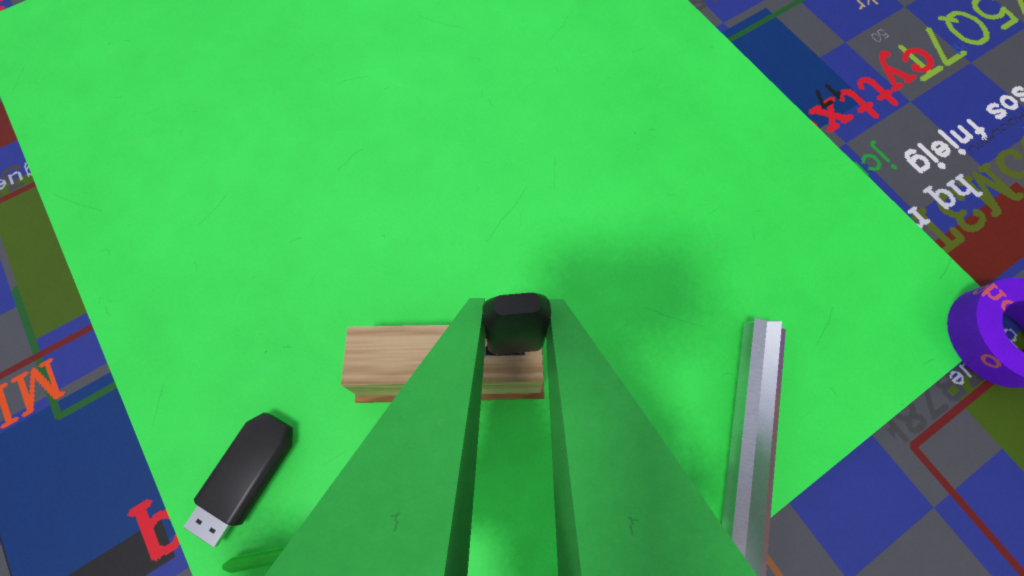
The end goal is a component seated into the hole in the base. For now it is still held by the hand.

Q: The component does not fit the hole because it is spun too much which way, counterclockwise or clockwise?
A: counterclockwise

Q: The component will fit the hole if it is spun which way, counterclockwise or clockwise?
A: clockwise

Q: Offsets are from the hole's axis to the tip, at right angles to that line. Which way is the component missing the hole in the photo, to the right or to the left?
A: It's missing it to the right.

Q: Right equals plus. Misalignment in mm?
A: 4 mm

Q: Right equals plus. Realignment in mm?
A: -4 mm
